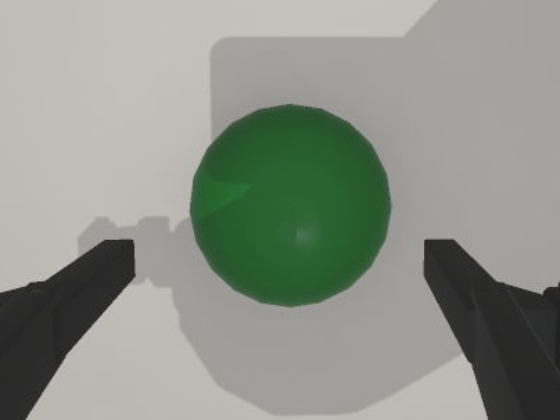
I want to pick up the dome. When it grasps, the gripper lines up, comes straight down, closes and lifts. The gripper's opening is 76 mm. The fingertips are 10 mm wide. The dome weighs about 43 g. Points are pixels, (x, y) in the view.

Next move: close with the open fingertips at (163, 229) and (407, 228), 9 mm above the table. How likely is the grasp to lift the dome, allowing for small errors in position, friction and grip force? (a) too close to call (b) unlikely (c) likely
c
